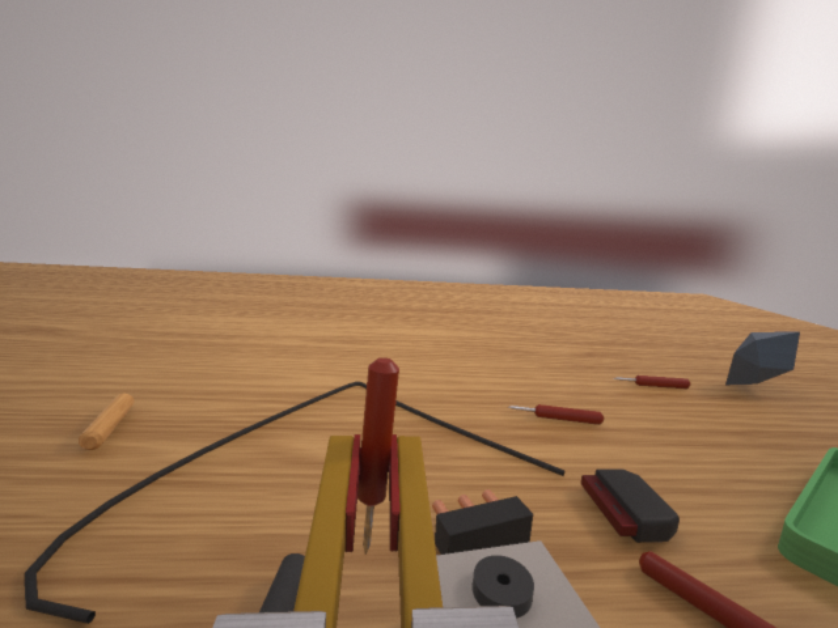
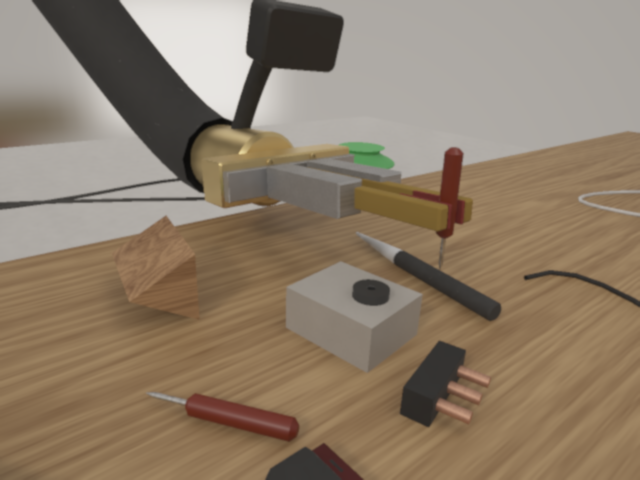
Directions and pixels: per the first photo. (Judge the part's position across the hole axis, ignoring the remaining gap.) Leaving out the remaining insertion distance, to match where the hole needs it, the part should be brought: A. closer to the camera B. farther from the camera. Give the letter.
A
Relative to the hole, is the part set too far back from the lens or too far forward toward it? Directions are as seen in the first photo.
Too far back from the lens, 0.9 mm.
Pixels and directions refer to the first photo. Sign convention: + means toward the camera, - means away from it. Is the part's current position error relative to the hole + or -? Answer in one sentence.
The error is -.
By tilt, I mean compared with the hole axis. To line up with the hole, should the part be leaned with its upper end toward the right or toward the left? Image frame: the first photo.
Its upper end should be leaned toward the left.
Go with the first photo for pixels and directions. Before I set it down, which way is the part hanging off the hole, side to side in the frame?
Left
